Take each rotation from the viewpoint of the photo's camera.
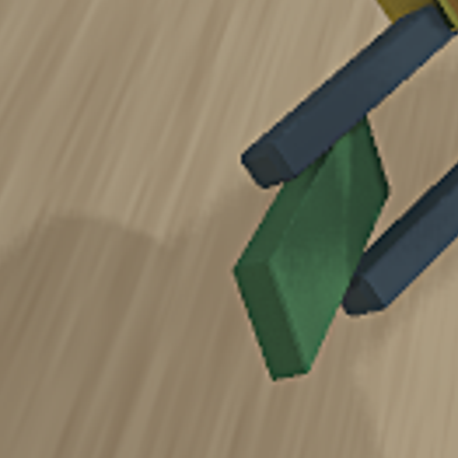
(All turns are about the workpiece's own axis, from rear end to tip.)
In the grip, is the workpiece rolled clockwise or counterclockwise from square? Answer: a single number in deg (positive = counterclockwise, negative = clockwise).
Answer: -16
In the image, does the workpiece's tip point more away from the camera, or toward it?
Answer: toward
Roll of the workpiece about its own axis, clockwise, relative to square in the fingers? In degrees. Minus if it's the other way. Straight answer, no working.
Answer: 16
